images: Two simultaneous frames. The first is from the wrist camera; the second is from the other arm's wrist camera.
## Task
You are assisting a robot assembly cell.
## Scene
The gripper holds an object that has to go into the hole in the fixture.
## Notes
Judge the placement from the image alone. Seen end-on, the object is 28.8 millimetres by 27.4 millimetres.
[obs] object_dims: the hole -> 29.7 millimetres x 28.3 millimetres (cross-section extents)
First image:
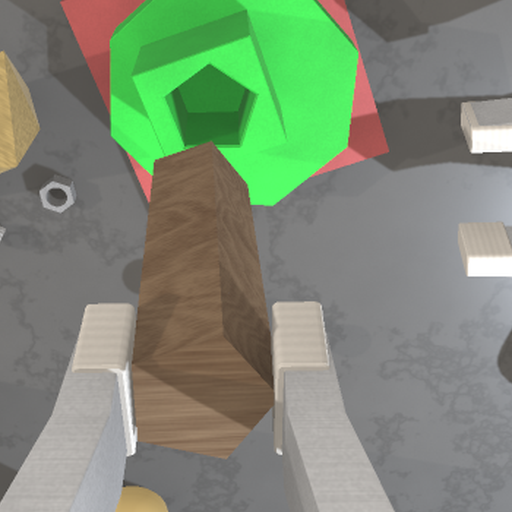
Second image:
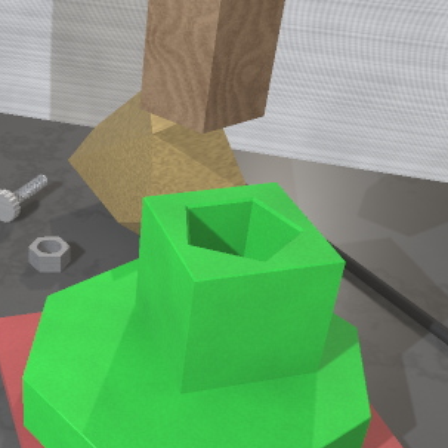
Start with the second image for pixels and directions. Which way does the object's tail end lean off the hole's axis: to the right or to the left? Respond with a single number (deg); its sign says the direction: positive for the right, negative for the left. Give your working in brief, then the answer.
Tip at (201, 103)
10 mm back along its center line: (206, 62)
If it were straight, that would be at (205, 61)
The difference has a component of 0.7 px to the right
At about 4.4 px/mm, that's 0.7 / 4.4 = 0.2 mm
Its tail end leans asin(0.2 / 10) = 1° that way, so its tip points to the left
=> 1
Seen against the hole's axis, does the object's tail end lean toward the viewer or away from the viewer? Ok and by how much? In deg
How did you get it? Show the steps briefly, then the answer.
If it were straight, the object would be seen about 67° from end-on
It's seen about 65° from end-on
Its tail end leans 67 - 65 = 2° toward the viewer, so its tip points away from the viewer
=> 2° toward
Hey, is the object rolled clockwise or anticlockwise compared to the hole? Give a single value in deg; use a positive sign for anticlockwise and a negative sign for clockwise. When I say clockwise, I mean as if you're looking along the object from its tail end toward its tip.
-19
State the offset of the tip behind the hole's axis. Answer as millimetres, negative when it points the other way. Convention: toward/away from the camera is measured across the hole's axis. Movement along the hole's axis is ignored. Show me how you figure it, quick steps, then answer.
The second image: tip at (201, 103), hole at (239, 226)
The first image: tip at (197, 186), hole at (210, 110)
Let g be the gap along the axis, d the offset away from the second image's camera, and s the offset to the right in the second image
s ≈ -13.2 mm
In the second image it looks 27.2 mm out along the axis: 0.86 g + 0.51 d + 0.02 s = 27.2
In the first image it looks -3.2 mm across the axis (right is positive): -1.0 d + 0.05 s = -3.2
Solving: g = 30.4 mm, d = 2.5 mm
=> 2.5
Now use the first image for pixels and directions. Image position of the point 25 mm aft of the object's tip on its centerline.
(197, 225)
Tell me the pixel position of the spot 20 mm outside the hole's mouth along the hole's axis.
(209, 133)
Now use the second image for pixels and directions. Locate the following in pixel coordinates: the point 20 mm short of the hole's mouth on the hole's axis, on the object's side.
(250, 154)
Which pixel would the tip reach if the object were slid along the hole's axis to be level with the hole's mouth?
(188, 215)
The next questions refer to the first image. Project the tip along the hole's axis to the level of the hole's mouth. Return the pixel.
(199, 146)
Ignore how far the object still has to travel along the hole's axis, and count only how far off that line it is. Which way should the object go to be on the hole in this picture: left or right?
right
